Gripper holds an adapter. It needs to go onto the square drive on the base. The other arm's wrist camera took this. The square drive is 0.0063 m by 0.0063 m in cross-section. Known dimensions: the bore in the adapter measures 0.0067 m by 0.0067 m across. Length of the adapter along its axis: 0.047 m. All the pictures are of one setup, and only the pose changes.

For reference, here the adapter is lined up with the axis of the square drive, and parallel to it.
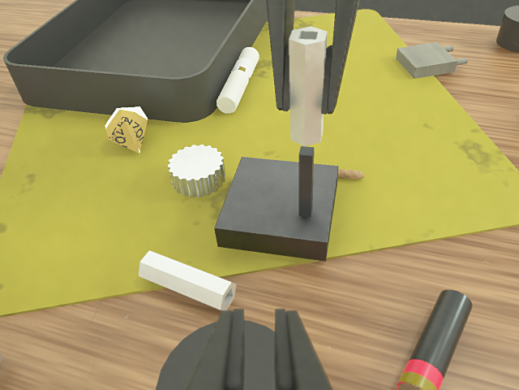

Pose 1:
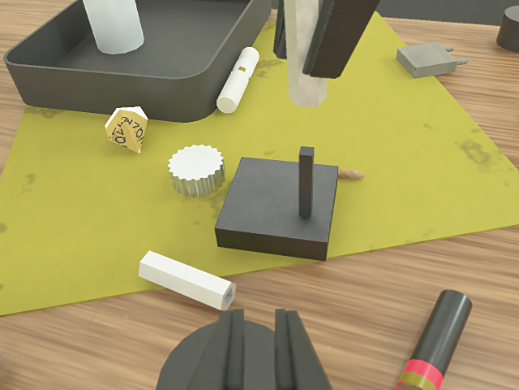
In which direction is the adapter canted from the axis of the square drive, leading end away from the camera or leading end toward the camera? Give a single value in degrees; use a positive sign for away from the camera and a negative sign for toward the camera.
-1.4

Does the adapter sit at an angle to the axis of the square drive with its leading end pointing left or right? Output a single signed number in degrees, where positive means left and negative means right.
-1.9

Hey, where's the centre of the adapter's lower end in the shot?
x=307, y=99

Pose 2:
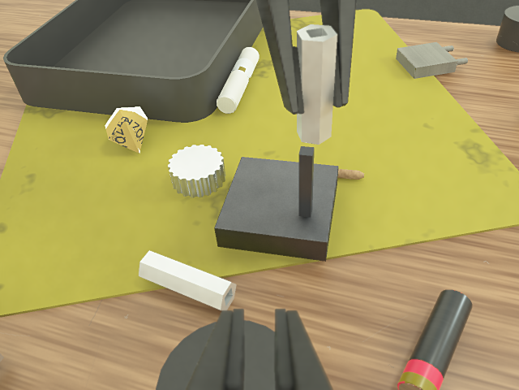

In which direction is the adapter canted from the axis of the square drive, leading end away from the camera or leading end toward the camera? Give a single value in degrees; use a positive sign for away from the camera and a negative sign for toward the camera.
0.0

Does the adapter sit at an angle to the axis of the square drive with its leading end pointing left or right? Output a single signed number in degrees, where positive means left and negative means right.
0.0

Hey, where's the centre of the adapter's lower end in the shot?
x=313, y=134

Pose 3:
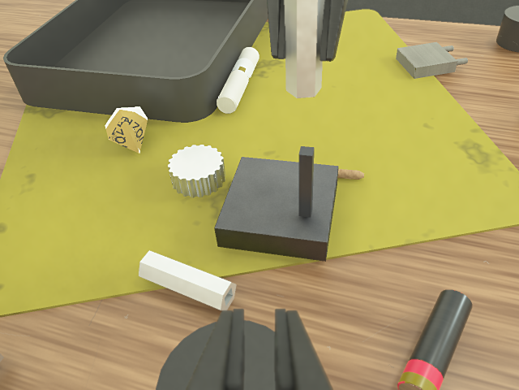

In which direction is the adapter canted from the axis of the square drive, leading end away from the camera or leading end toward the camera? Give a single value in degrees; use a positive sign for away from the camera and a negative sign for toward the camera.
0.0

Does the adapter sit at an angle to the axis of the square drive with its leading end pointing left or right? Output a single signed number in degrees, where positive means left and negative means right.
0.1

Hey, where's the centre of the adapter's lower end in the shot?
x=303, y=89
